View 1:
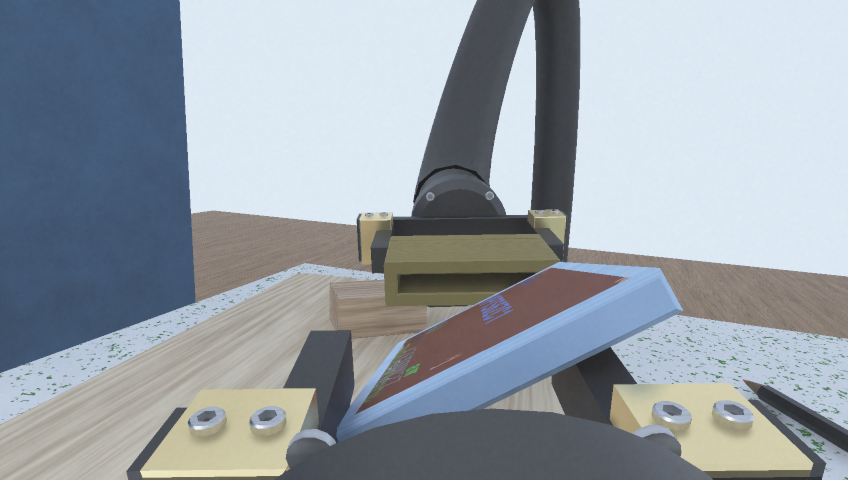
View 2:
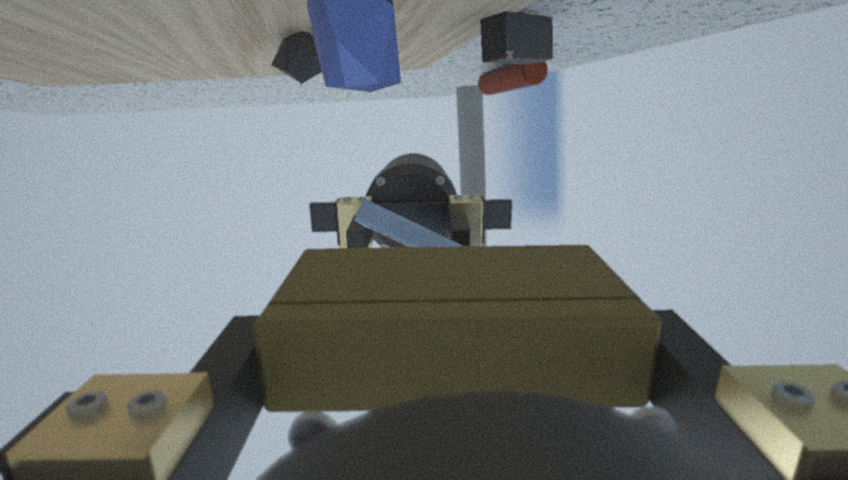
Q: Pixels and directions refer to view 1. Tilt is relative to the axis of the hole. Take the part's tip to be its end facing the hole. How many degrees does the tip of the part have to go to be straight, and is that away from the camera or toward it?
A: 19°, toward the camera
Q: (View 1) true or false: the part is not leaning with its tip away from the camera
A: false
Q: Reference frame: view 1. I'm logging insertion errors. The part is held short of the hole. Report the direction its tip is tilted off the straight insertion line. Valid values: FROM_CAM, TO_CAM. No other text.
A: FROM_CAM
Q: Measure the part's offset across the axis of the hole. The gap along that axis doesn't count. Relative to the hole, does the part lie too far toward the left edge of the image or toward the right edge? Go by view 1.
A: It lies too far toward the right edge.
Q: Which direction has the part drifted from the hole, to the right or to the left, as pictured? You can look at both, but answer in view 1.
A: It has drifted to the right.
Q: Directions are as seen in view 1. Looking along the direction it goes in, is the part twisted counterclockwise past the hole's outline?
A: Yes.
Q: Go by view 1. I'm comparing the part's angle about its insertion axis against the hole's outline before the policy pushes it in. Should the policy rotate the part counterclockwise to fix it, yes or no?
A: No.
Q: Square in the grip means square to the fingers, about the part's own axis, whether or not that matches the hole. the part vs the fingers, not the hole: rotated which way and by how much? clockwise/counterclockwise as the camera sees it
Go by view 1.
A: counterclockwise, 26°
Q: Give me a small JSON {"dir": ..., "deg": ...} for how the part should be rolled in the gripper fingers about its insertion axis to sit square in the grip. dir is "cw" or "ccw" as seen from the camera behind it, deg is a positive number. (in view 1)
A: {"dir": "cw", "deg": 26}
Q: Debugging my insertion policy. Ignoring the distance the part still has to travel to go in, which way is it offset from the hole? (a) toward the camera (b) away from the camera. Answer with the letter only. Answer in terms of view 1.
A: a
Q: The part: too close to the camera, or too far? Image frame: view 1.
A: Too close
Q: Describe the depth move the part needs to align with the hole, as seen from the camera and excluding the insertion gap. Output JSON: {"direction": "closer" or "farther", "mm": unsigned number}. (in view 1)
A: {"direction": "farther", "mm": 4}
